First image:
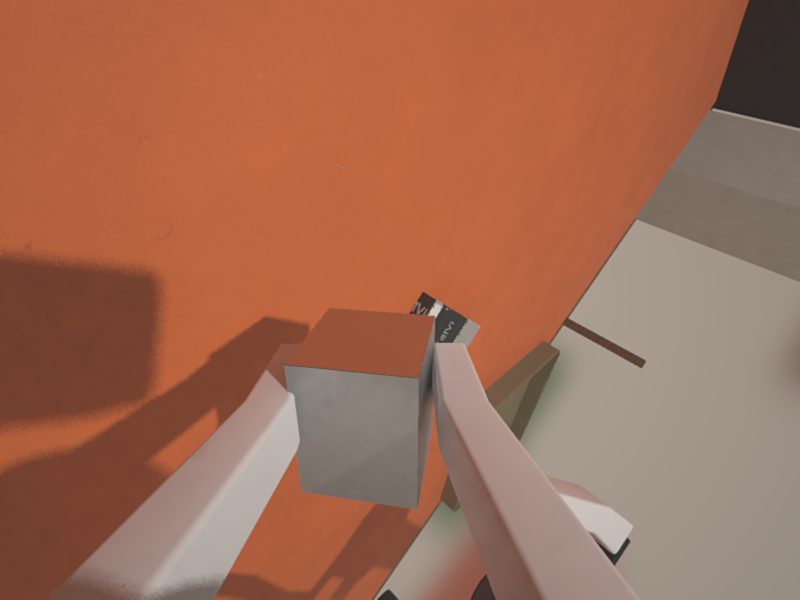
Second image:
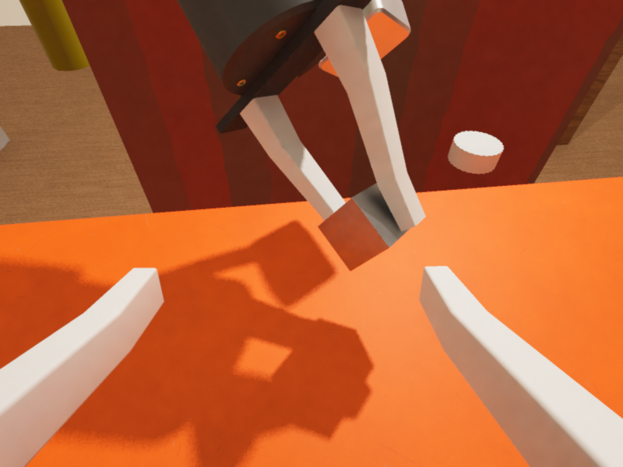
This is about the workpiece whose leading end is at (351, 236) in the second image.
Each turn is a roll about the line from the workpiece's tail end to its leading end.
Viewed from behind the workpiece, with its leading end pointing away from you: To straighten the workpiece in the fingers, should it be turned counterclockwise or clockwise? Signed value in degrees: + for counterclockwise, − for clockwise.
11

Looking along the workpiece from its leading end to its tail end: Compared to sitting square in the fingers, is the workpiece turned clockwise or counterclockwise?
counterclockwise
